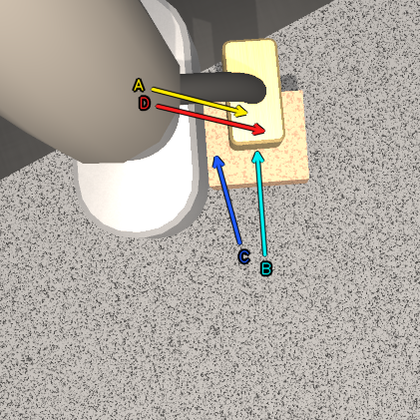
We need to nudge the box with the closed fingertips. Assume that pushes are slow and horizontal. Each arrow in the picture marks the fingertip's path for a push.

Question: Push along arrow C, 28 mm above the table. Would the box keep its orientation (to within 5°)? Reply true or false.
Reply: false
